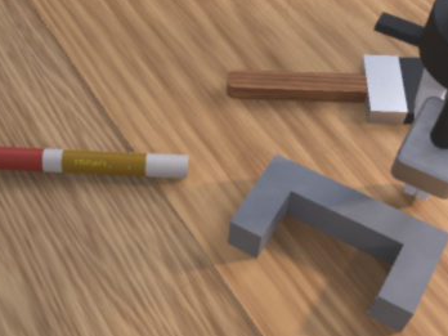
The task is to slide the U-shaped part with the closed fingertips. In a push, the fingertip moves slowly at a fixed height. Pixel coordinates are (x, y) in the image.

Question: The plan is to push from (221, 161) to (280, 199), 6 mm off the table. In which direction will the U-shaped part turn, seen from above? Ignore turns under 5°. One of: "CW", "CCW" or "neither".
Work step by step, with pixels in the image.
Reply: In the image, it goes mostly right.
The center of mass is at (340, 230). Projected to the push's height, it's at (338, 236).
The push's line passes through the center of mass.
Pushing right, through the center of mass, slides it with almost no turn.
Answer: neither
